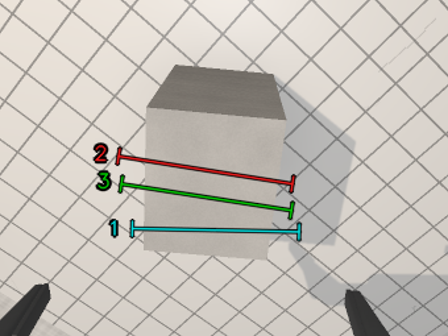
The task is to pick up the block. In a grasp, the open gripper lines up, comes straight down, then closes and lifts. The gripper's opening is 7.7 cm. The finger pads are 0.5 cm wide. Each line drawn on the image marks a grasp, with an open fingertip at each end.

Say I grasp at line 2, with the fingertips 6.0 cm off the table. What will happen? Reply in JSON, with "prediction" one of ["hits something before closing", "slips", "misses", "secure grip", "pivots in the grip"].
{"prediction": "secure grip"}
